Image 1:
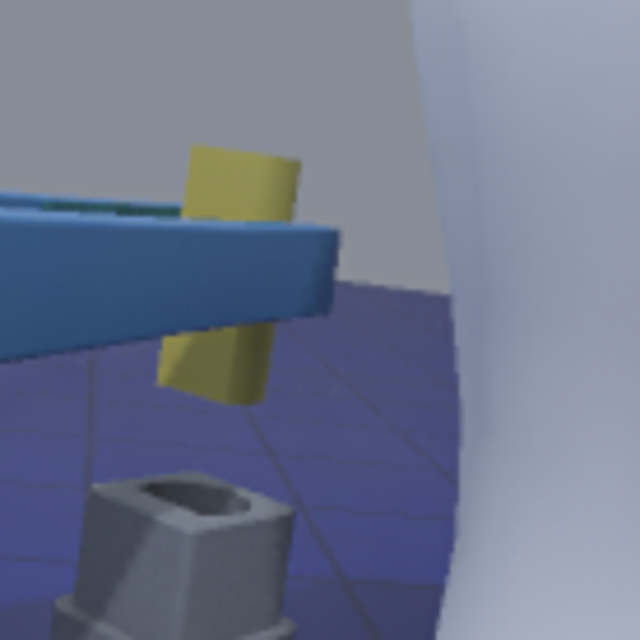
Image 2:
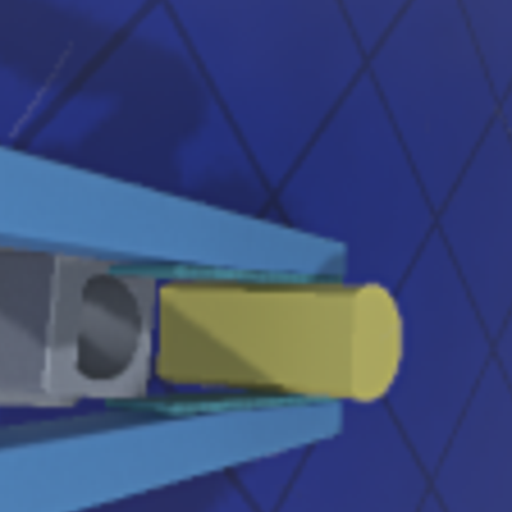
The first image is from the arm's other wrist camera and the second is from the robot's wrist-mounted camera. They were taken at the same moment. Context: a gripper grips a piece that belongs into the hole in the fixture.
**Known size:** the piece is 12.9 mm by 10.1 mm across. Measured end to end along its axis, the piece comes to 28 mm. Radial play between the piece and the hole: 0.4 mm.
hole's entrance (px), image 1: [193, 496]
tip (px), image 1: [210, 391]
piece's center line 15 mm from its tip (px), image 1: [229, 266]
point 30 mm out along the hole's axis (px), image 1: [229, 246]
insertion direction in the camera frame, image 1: [-0.15, 0.99, 0.05]
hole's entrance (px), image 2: [105, 328]
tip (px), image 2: [180, 331]
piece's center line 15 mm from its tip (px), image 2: [275, 337]
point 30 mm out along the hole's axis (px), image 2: [290, 336]
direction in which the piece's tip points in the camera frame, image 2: [-0.85, -0.04, 0.52]
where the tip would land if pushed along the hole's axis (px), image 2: [106, 328]
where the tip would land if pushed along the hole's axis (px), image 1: [195, 496]

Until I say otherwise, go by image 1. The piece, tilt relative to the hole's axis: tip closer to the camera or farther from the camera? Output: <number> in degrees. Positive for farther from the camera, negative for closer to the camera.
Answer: 0

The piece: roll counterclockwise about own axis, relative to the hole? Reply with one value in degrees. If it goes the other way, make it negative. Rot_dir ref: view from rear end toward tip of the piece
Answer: 5

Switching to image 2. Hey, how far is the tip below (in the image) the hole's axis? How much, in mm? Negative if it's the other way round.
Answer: 0
